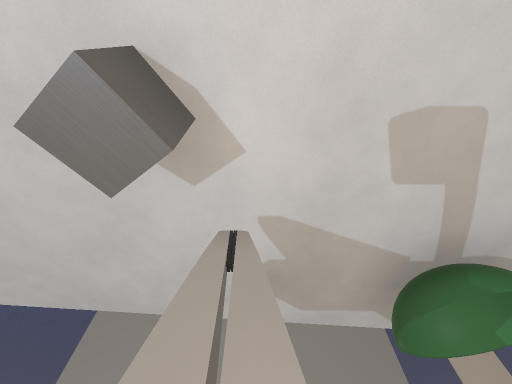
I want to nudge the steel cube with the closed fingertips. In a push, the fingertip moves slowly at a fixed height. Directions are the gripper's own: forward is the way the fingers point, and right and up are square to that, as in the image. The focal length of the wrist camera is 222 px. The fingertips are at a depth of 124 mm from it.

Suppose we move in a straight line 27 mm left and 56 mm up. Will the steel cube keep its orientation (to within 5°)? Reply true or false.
false

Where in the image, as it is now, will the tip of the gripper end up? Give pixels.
(163, 136)

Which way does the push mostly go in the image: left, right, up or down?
up

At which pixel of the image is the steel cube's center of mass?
(122, 121)
